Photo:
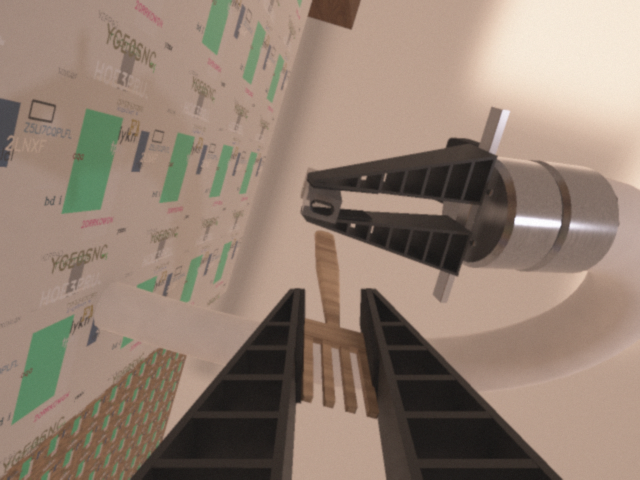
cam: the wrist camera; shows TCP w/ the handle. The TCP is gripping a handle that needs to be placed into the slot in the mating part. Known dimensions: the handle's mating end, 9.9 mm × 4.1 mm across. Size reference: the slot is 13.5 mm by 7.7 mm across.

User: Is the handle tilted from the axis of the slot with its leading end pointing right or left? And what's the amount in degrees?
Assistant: 1° left
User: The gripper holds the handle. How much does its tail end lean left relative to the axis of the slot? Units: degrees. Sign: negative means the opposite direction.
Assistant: -1
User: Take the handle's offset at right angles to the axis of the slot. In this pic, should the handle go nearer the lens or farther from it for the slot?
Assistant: Nearer
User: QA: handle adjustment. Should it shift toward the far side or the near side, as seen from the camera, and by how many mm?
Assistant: Near side, 6.9 mm
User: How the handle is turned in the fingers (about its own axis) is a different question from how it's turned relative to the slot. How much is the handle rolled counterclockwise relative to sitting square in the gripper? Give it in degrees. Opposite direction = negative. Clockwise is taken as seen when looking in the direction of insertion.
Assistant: -17
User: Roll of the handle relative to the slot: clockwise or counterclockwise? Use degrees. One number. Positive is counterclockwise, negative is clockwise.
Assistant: 0
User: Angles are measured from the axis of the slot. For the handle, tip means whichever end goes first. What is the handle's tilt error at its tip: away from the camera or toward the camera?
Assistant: The tip is off by 2° away from the camera.
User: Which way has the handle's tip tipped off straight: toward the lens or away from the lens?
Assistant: Away from the lens, by 2°.
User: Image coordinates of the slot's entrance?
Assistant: [321, 207]
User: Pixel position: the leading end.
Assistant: [324, 233]
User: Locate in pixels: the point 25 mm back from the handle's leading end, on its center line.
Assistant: [325, 250]
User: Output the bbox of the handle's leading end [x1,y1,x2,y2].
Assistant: [318, 230, 330, 236]
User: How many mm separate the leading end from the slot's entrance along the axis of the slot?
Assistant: 21.4 mm
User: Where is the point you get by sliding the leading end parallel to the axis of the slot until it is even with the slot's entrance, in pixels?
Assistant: [323, 220]
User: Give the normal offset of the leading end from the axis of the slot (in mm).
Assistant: 7.0
